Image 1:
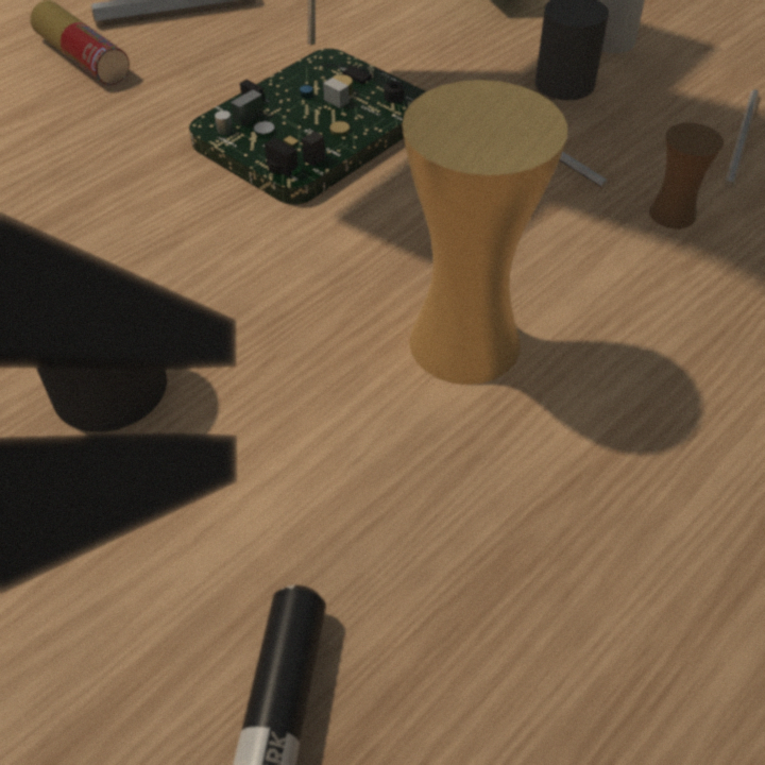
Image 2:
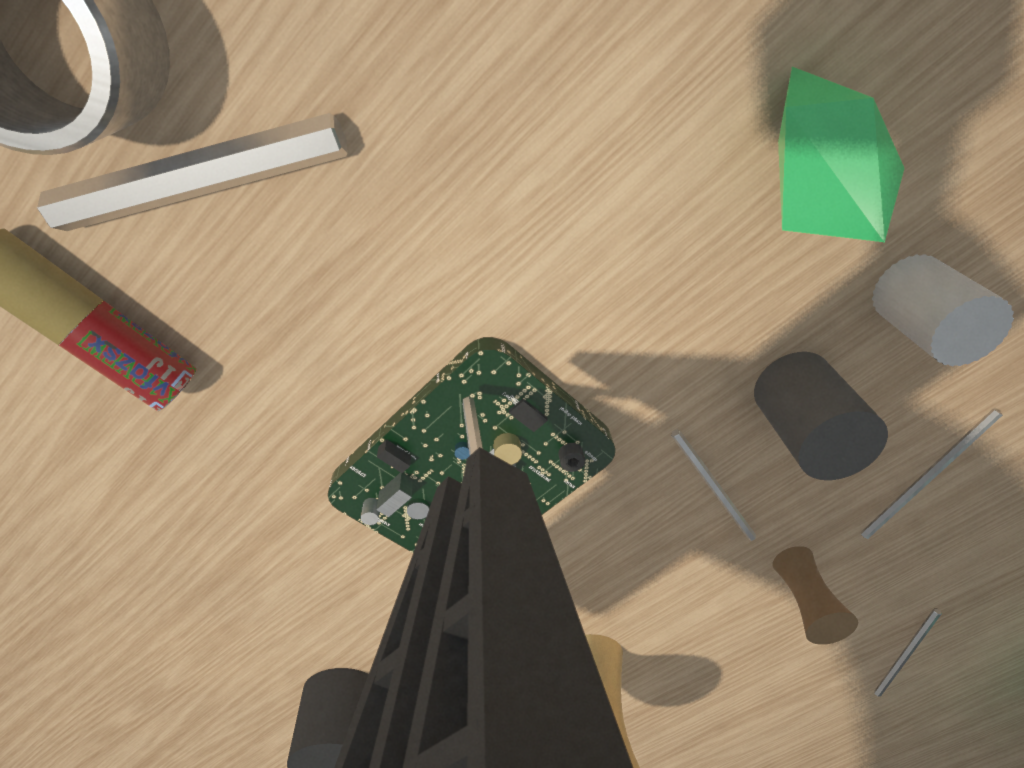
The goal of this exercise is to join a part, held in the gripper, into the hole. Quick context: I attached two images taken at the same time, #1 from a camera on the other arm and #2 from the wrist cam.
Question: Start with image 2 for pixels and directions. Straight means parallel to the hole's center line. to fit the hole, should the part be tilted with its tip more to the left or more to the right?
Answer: right

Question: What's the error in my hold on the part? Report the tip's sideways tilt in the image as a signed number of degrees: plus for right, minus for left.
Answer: -5°

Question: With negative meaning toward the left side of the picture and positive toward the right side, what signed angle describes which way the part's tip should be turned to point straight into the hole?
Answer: +5°

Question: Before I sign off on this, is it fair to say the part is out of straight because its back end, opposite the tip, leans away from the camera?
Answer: No

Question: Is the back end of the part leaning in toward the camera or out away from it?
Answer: toward

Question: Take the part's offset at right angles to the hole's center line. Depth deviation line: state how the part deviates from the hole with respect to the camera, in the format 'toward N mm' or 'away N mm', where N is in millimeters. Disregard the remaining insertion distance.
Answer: toward 29 mm

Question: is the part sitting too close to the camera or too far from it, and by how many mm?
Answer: too close to the camera, 29 mm

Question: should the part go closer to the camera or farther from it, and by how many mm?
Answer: farther from the camera, 29 mm

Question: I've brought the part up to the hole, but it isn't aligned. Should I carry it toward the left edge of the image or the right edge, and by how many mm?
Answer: The right edge, 26 mm

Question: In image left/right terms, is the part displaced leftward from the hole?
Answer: Yes

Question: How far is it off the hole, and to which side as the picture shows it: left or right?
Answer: 26 mm to the left
